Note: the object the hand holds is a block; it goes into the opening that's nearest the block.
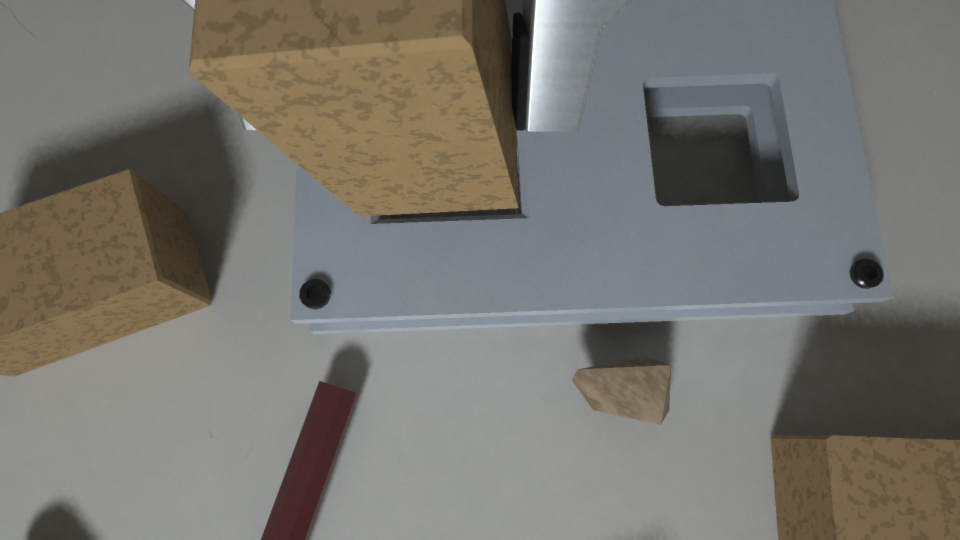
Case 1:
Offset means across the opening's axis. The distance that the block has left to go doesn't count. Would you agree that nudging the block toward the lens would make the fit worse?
Yes

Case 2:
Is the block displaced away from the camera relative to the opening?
No

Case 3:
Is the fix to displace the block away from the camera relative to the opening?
Yes

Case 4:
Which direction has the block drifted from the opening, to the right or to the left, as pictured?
It has drifted to the left.

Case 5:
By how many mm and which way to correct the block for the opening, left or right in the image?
1.7 mm right

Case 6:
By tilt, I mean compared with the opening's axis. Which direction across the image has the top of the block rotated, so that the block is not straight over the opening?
Left

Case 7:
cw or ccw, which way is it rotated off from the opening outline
cw

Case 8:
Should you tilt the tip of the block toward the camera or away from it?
toward
